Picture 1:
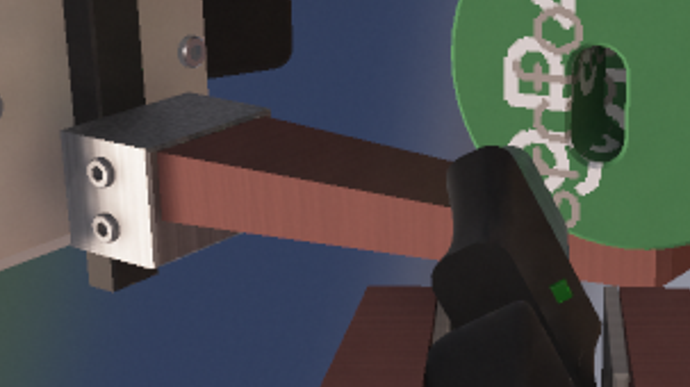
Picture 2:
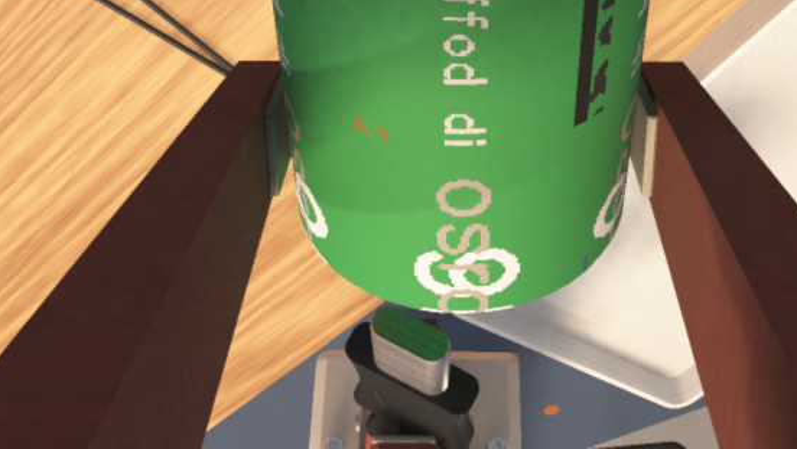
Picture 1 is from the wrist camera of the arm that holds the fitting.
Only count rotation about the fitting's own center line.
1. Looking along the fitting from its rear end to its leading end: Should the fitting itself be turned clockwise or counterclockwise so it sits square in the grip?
clockwise
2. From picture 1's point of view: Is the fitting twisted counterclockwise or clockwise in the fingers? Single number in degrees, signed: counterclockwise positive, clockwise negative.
27
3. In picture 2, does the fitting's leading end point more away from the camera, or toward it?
toward
